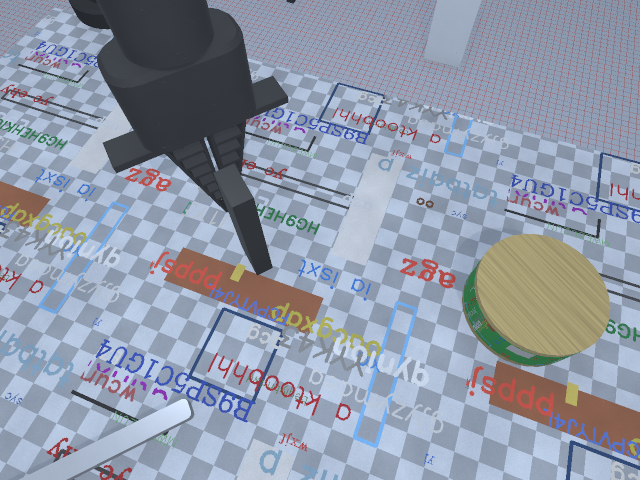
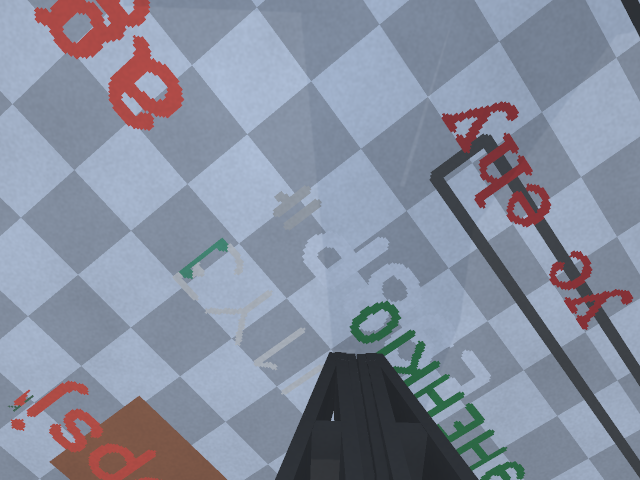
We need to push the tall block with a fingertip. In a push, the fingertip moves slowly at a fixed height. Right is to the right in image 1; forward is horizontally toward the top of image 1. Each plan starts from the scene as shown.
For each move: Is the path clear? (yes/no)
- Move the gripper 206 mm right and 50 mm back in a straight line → no
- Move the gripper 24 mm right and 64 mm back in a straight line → no
